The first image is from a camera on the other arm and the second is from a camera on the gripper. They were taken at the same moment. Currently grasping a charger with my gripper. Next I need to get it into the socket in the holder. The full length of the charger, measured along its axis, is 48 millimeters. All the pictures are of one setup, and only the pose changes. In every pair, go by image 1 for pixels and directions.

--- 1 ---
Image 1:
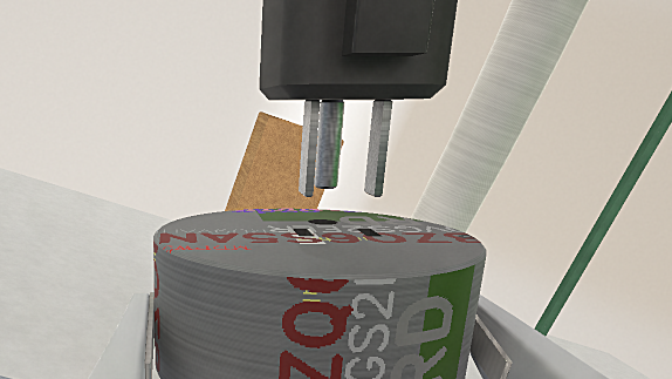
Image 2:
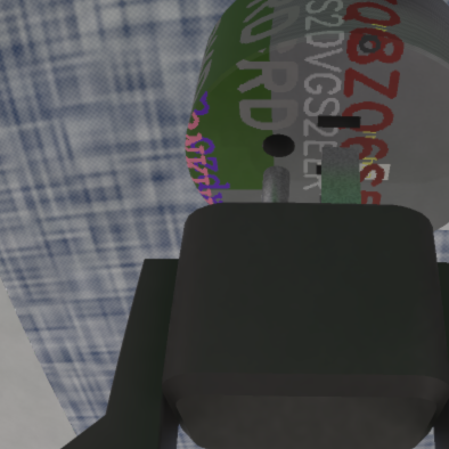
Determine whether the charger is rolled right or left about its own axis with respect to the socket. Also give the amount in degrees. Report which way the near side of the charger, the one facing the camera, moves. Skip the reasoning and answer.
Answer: 0 deg
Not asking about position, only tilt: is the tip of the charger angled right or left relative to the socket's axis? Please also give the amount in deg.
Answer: 0 deg
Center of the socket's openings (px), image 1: (329, 227)
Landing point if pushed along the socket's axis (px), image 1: (329, 227)
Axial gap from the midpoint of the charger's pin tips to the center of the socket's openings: 7.1 mm

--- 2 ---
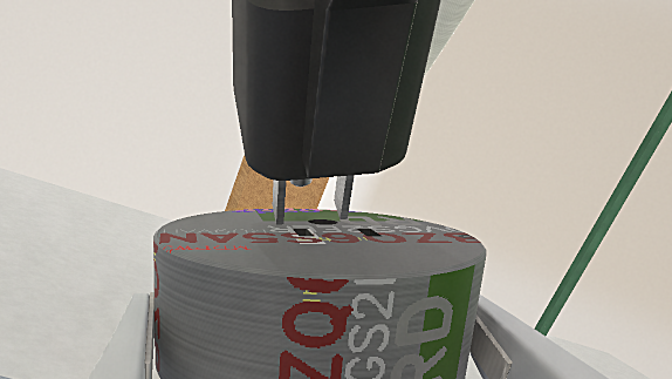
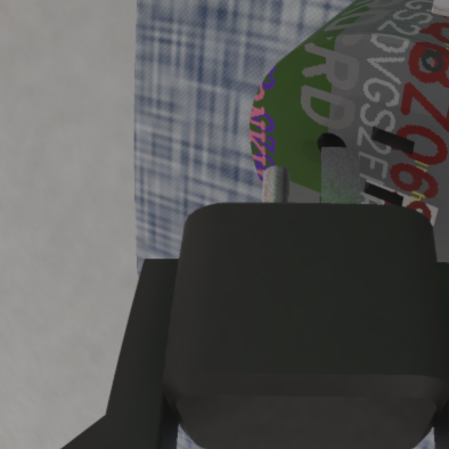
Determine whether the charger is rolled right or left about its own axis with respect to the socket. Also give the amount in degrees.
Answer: 0 deg
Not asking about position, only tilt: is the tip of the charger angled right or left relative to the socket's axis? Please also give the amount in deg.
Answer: 1 deg left
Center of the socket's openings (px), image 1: (329, 227)
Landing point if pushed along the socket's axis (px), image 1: (303, 220)
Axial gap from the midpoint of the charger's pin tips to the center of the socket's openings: 4.7 mm
